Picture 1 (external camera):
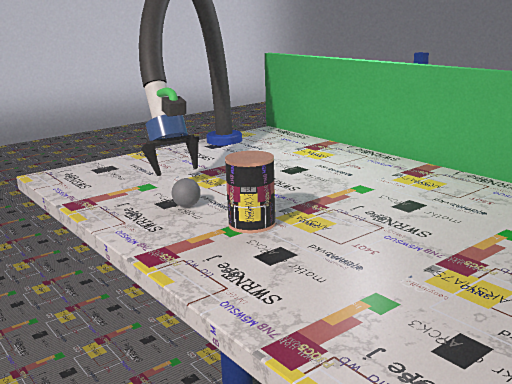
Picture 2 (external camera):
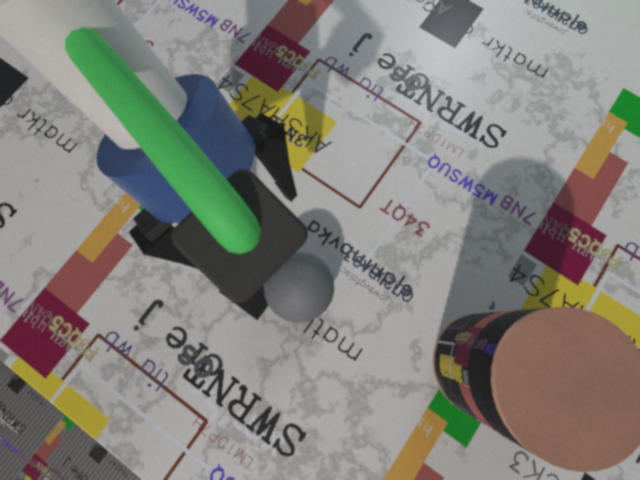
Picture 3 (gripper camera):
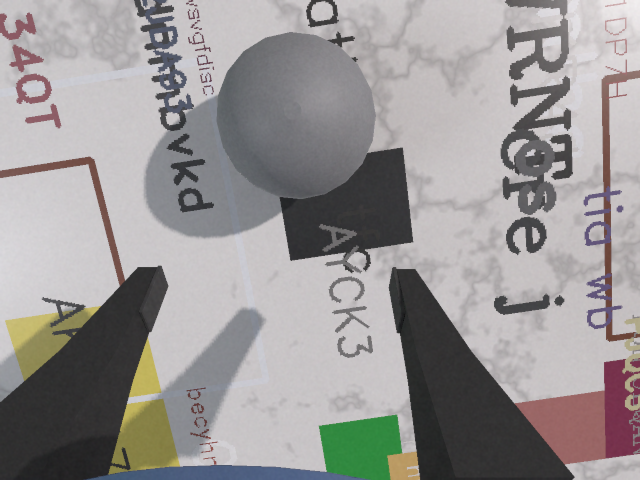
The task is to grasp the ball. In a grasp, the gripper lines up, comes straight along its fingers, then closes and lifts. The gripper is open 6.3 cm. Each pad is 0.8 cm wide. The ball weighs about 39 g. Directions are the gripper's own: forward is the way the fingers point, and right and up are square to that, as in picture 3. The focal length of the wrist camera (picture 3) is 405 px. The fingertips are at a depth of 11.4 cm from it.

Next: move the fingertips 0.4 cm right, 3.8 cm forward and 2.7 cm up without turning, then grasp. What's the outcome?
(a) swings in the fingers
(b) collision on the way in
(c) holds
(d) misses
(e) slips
c

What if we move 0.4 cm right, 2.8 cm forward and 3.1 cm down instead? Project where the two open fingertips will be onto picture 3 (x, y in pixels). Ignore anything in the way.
(216, 278) and (381, 279)

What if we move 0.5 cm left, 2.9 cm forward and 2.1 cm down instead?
(186, 258) and (357, 260)

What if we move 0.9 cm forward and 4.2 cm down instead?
(199, 338) and (372, 338)

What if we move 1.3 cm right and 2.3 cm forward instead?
(225, 225) and (420, 227)

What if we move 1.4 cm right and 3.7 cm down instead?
(231, 351) and (416, 352)

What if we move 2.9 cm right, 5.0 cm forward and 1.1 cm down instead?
(282, 204) and (442, 205)

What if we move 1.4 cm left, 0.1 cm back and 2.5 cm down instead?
(139, 331) and (338, 332)
